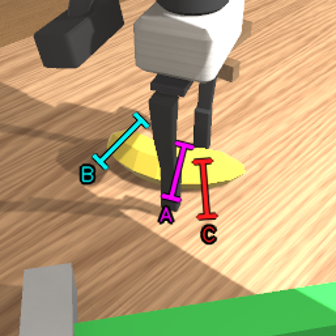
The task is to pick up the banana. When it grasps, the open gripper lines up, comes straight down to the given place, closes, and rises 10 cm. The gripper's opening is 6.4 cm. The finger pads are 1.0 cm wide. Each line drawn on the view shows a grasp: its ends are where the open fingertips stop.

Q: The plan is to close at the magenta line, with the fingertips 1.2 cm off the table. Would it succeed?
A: Yes.
